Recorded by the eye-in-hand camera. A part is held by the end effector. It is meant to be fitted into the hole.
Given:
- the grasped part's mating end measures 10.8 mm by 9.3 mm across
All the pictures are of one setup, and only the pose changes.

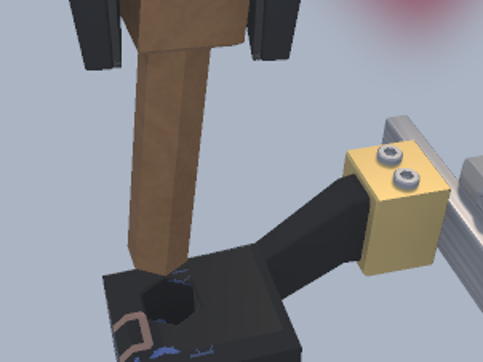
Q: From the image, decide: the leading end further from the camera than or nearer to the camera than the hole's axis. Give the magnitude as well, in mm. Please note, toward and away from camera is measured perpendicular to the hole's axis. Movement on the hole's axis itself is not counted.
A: Further, 1.5 mm
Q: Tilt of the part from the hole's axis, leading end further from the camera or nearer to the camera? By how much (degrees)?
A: Nearer, 1°
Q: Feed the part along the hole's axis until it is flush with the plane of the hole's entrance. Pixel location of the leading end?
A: (161, 293)
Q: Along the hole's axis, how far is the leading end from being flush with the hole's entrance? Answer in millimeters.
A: 10.5 mm

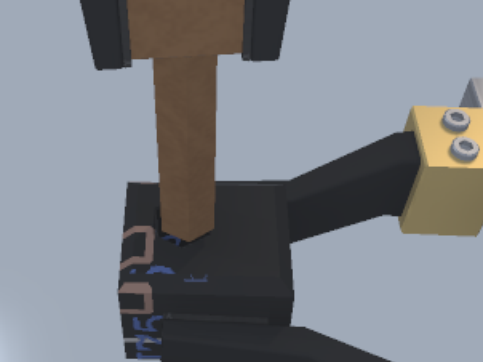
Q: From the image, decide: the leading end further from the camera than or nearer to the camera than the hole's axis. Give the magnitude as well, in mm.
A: Nearer, 1.1 mm
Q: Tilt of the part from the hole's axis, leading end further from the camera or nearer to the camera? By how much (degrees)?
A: 0°
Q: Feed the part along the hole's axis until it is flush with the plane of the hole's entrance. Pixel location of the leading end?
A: (187, 226)
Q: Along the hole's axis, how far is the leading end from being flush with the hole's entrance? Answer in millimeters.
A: 2.6 mm

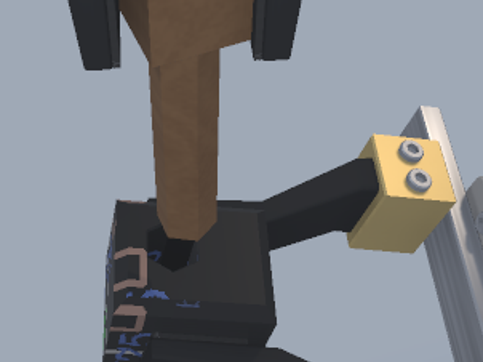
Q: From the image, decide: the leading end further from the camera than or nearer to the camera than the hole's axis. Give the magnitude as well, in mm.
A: Nearer, 1.4 mm
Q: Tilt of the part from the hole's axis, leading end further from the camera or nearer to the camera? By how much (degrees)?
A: Nearer, 2°
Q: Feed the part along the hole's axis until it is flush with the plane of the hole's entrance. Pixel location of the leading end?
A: (176, 252)
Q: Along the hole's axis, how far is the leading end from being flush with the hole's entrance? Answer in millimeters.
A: 12.4 mm

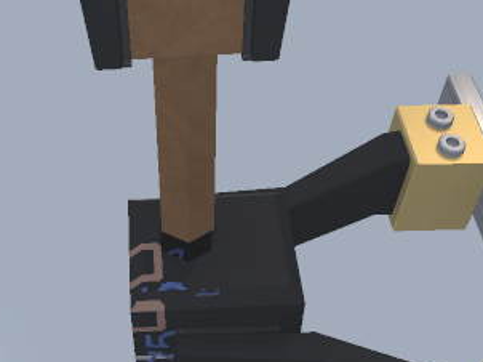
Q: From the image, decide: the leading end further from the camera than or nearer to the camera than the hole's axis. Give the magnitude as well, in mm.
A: 0.0 mm
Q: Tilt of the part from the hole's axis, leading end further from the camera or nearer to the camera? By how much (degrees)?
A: 0°
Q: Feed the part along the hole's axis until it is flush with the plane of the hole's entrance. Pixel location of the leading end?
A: (187, 236)
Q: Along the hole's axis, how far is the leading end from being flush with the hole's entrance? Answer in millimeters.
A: 5.5 mm

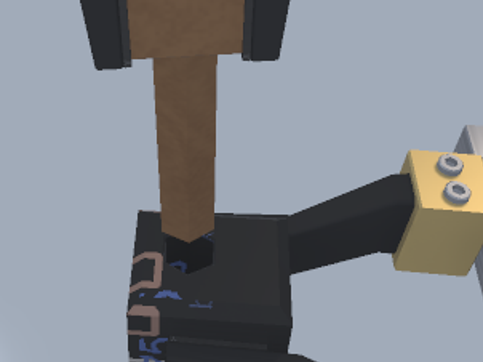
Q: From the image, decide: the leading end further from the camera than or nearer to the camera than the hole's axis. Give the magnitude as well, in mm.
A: Nearer, 3.8 mm
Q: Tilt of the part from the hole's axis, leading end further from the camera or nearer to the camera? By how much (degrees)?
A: Further, 2°
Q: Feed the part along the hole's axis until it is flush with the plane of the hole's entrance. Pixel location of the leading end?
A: (185, 265)
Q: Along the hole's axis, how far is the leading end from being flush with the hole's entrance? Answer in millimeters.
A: 14.4 mm

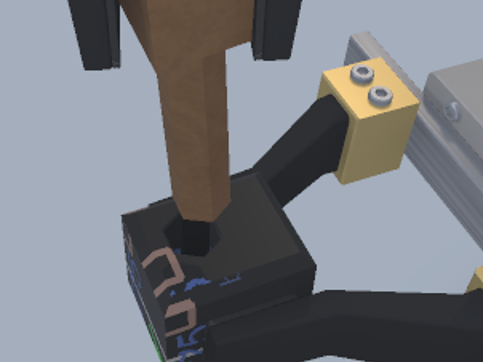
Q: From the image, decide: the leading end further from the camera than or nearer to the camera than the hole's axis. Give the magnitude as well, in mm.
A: Nearer, 0.2 mm
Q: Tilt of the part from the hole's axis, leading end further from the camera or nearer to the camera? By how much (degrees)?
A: Further, 5°
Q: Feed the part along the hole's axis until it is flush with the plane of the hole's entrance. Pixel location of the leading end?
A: (201, 234)
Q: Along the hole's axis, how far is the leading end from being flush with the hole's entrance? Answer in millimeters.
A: 10.9 mm

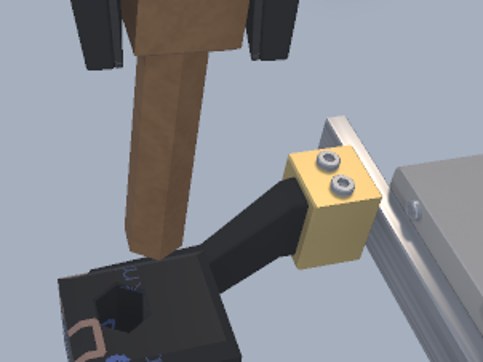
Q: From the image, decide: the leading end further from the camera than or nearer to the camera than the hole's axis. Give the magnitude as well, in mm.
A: Further, 1.2 mm
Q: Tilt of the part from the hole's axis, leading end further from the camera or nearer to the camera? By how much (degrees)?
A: Nearer, 3°
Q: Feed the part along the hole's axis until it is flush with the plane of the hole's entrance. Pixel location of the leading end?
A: (152, 301)
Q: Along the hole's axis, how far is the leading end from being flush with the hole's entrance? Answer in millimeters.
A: 19.8 mm

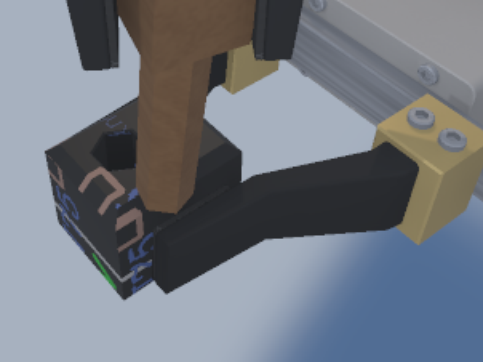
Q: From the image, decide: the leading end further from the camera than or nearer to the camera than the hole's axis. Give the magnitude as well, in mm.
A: Nearer, 11.6 mm
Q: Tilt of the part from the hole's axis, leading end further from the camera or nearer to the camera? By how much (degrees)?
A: Further, 8°
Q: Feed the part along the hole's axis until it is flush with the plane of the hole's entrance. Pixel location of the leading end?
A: (164, 193)
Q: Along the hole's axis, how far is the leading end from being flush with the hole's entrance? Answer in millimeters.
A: 1.0 mm
